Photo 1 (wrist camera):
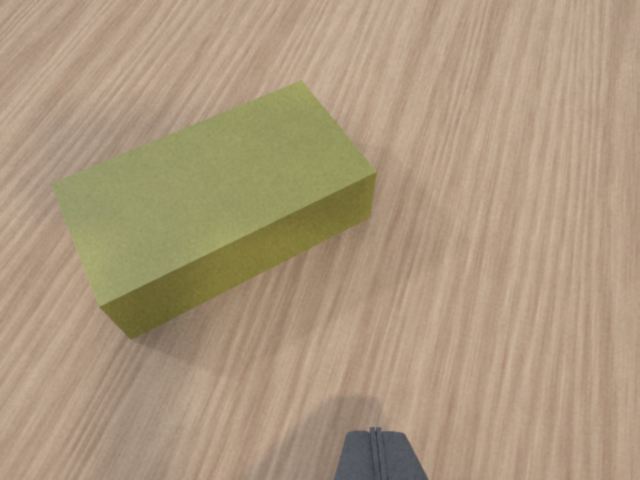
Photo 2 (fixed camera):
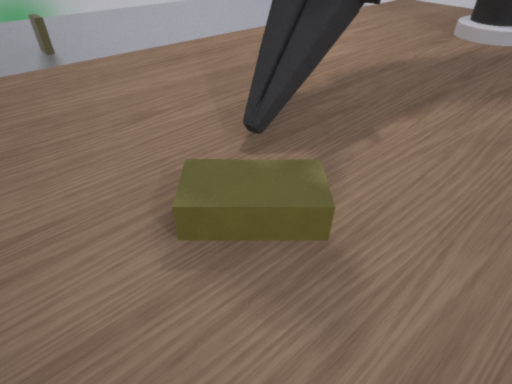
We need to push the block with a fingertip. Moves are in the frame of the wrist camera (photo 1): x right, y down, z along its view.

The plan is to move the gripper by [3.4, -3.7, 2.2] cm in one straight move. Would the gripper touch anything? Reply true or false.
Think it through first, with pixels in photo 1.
Path of the gripper's tip: [374, 448] to [499, 264]
Height above the table: 1.1 cm to 1.1 cm
Nothing is in the way.
Answer: false
